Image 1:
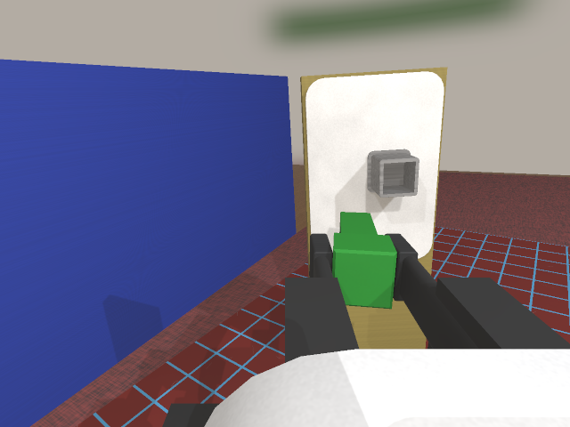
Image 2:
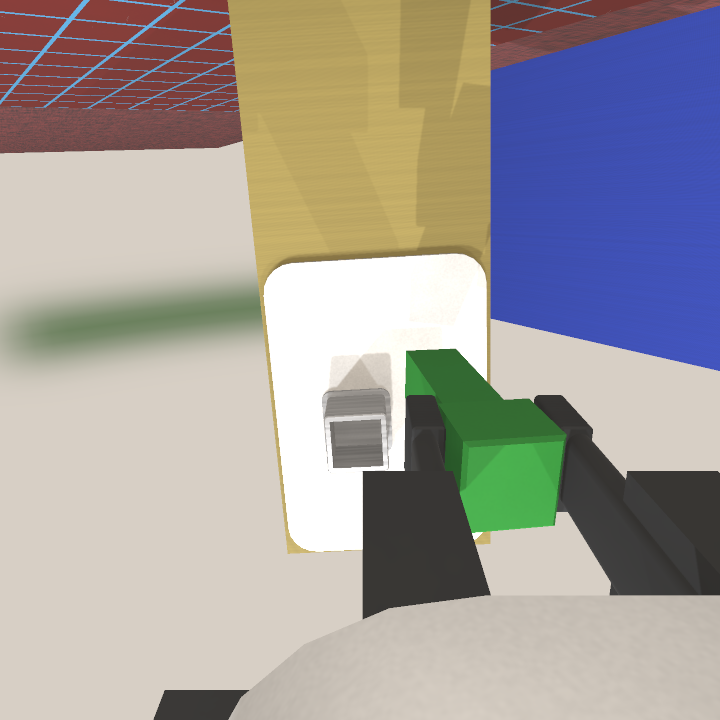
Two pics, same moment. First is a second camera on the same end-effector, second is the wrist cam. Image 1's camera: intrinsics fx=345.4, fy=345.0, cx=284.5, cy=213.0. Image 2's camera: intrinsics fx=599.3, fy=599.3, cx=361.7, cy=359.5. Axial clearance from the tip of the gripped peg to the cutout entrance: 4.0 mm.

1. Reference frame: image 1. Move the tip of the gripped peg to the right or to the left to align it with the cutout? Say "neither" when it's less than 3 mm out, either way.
right
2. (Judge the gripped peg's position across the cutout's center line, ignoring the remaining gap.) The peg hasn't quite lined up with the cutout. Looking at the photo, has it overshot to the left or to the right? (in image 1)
It has overshot to the left.
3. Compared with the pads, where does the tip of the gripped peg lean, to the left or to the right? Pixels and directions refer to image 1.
right
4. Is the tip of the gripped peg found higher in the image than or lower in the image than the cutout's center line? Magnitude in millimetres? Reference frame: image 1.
lower, 27.0 mm
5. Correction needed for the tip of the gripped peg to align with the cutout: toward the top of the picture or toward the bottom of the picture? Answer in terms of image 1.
up
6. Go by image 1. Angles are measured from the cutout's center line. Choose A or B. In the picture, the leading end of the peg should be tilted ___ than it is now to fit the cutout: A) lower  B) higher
B
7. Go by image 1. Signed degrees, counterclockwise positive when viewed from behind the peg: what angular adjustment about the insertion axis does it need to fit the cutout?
+3
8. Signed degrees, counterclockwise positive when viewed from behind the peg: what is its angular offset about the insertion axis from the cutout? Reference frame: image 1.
-3
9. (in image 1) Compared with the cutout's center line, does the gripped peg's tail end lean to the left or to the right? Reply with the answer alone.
left
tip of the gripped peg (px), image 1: x=354, y=226
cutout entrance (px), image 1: x=399, y=178
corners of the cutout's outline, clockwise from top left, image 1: x=383, y=163, x=415, y=161, x=414, y=192, x=382, y=194
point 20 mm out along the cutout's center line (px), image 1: x=411, y=186
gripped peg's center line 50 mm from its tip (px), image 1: x=359, y=259
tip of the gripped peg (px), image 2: x=430, y=373
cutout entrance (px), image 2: x=356, y=444
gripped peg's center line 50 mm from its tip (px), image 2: x=480, y=443
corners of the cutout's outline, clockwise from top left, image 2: x=329, y=421, x=380, y=419, x=383, y=466, x=333, y=468
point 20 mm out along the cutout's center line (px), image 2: x=355, y=470
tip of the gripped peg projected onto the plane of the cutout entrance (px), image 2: x=428, y=369
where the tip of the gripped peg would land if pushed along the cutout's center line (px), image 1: x=353, y=223
